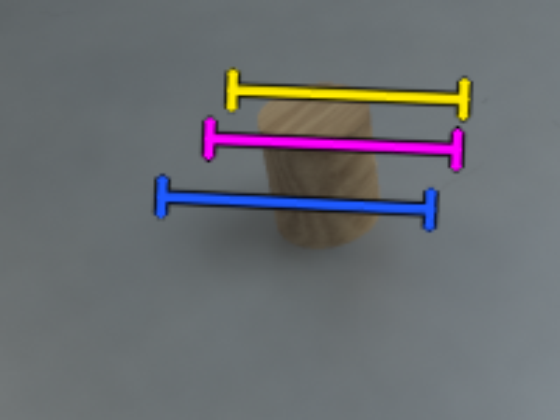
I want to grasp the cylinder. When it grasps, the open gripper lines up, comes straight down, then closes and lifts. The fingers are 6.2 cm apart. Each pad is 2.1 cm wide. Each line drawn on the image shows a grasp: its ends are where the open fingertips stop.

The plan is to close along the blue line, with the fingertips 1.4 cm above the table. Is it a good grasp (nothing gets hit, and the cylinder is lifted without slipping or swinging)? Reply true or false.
true
